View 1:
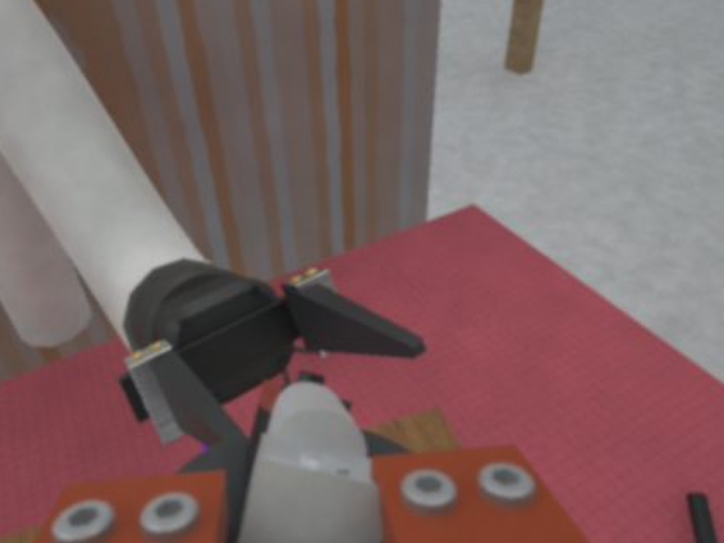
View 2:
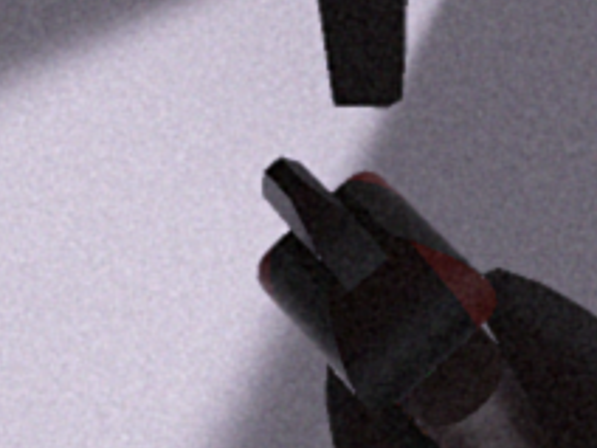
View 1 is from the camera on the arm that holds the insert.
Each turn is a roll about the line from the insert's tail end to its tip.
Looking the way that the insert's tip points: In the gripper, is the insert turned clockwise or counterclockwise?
Clockwise
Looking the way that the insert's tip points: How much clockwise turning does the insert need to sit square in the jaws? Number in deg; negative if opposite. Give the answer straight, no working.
-18
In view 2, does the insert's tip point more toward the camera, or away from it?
Toward
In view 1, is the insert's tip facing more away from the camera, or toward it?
Away
